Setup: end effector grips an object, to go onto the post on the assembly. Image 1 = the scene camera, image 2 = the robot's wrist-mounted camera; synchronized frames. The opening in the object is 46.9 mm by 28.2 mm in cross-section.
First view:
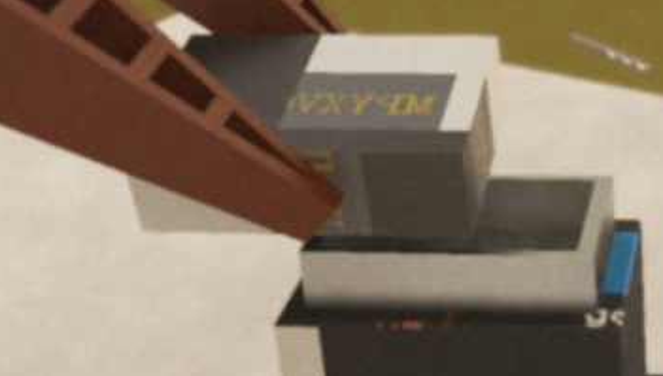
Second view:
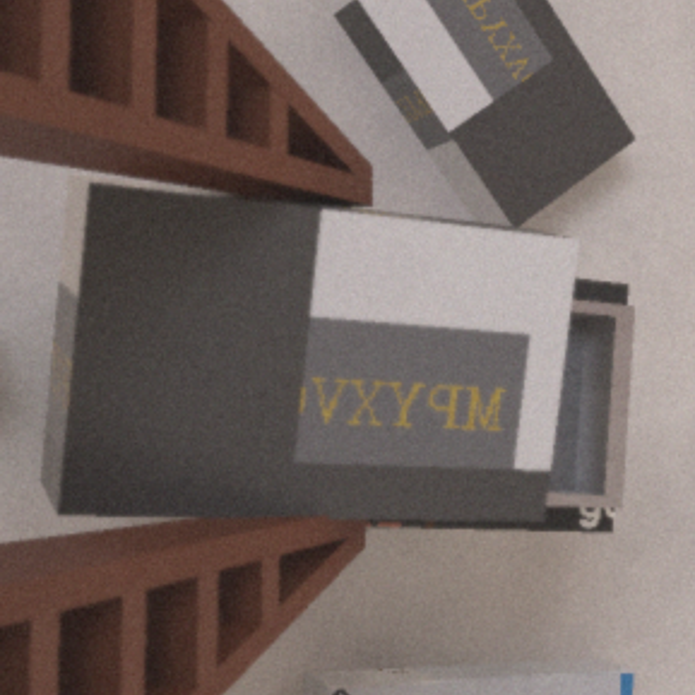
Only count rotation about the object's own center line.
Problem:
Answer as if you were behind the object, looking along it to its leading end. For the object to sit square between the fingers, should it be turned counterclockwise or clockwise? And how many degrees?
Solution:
counterclockwise, 3°
